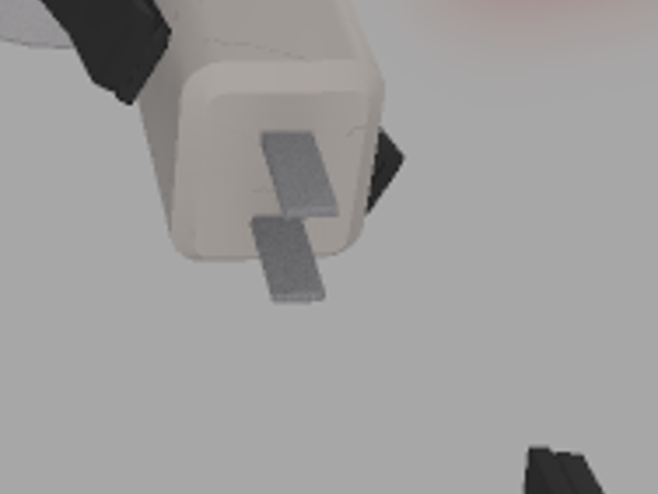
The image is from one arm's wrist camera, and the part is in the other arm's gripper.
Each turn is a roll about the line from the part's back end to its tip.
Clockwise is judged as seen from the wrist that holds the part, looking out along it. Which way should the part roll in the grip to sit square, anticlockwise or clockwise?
anticlockwise
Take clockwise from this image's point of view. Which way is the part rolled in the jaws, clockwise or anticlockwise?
anticlockwise
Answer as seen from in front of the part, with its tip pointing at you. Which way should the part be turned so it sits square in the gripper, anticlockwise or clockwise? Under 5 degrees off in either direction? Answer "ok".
clockwise
